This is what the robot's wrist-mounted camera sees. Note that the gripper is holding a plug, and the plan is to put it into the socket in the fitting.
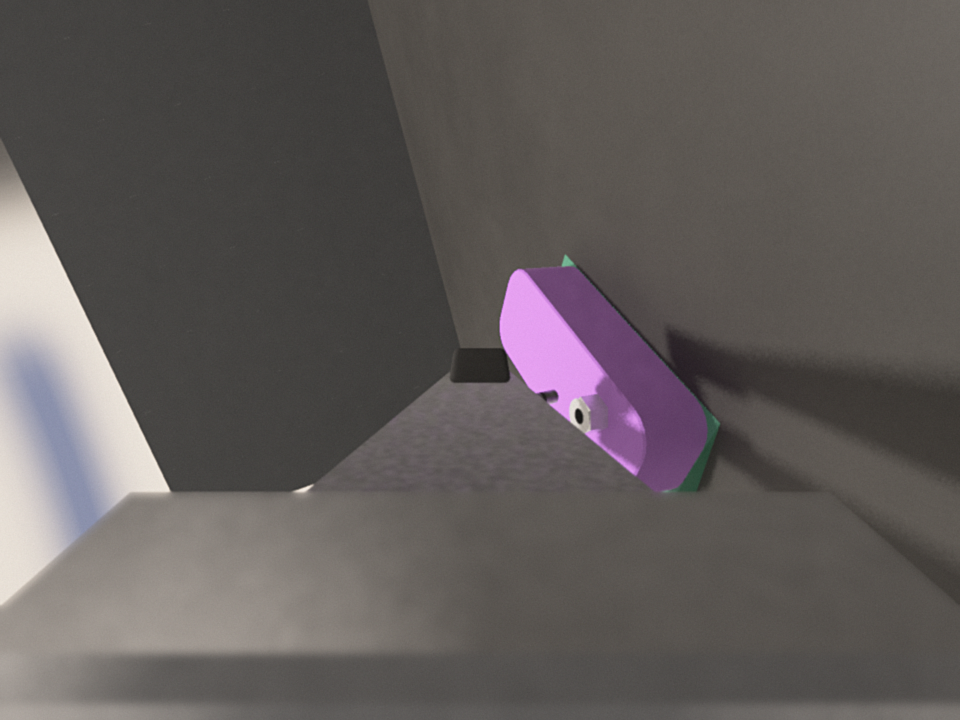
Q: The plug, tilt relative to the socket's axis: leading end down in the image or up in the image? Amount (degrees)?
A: up, 3 deg
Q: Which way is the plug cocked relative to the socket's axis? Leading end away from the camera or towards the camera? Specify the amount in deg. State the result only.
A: away, 6 deg
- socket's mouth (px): (579, 416)
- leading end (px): (555, 395)
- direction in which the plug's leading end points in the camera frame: [0.86, -0.15, 0.49]
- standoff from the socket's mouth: 6 mm
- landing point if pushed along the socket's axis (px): (576, 392)
